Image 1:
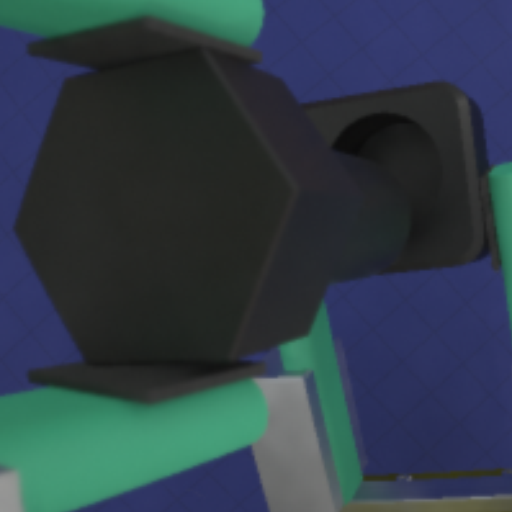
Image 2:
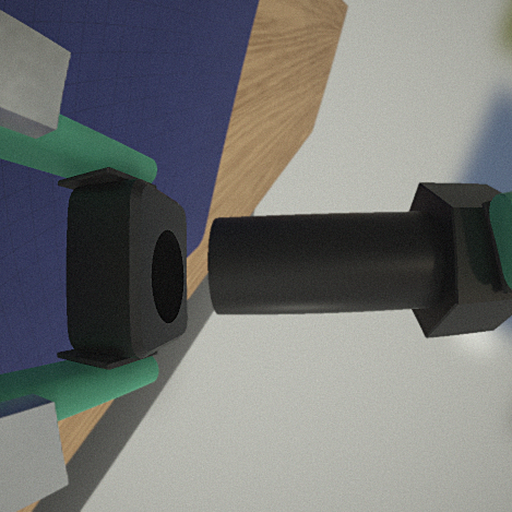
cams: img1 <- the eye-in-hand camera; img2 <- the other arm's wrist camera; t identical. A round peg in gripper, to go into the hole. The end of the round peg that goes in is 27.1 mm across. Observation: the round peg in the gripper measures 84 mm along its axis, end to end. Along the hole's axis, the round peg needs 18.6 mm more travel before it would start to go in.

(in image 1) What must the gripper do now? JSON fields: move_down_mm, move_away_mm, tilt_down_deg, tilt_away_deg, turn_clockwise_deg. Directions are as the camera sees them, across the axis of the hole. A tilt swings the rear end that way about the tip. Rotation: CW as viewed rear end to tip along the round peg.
{"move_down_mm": -11.3, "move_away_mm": 0.0, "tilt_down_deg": 0, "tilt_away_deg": 0, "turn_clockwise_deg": 0}
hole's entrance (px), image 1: [382, 173]
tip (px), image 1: [352, 218]
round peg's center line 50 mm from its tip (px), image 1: [253, 215]
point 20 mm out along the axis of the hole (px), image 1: [356, 167]
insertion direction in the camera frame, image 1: [0.21, 0.06, 0.97]
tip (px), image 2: [218, 266]
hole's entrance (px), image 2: [169, 276]
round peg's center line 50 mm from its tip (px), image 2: [397, 260]
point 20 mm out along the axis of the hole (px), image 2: [230, 275]
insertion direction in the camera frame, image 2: [-0.98, 0.03, 0.18]
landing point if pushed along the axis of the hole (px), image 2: [156, 267]
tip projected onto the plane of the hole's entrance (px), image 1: [376, 219]
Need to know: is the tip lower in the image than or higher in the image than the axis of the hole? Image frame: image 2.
higher
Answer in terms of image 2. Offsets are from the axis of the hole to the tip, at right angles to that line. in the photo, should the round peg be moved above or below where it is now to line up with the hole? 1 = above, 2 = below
2
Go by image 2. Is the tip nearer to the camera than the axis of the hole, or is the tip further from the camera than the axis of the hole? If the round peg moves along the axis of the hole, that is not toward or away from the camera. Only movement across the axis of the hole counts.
nearer
